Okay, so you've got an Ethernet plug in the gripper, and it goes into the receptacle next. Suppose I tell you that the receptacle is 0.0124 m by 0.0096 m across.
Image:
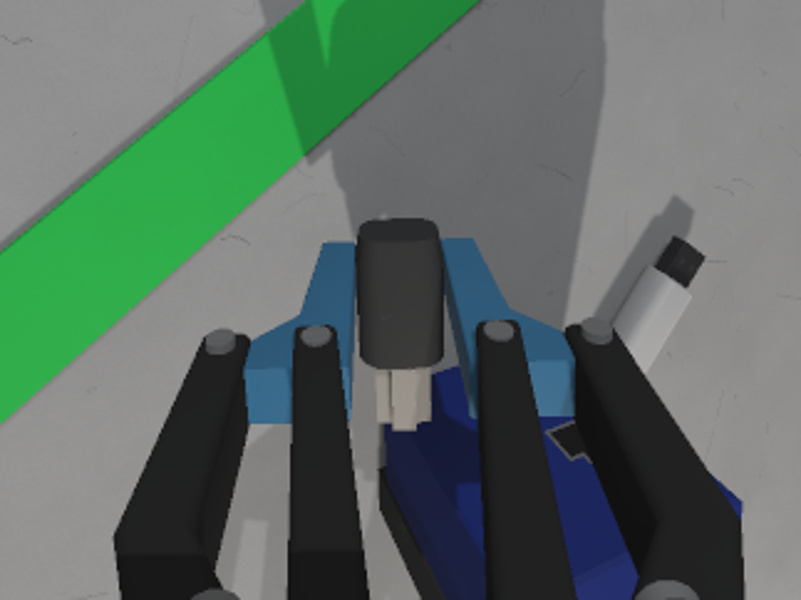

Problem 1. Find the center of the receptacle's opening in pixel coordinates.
[582, 436]

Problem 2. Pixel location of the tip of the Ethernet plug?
[403, 411]

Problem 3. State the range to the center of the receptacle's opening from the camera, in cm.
16.6 cm

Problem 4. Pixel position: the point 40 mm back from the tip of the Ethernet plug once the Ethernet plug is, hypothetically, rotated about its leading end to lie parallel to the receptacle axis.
[398, 245]

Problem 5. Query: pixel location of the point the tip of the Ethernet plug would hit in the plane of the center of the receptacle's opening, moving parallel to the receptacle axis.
[404, 446]

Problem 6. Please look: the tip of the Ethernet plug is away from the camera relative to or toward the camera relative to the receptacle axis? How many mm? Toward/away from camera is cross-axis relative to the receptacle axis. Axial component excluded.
Toward, 9.5 mm

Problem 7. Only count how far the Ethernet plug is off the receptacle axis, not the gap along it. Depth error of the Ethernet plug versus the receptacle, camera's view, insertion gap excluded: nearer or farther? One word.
nearer

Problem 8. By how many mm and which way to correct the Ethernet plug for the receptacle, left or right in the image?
39.1 mm right

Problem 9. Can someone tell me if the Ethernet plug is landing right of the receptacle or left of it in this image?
It's landing left of it.

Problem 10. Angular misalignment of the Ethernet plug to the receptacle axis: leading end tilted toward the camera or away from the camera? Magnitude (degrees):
0°

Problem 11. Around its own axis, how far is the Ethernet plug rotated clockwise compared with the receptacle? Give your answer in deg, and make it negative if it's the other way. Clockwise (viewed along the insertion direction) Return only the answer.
22

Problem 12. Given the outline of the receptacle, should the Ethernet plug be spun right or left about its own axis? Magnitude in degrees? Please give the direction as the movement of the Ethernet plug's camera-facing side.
Right, 22°

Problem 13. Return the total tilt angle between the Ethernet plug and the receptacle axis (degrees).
0°
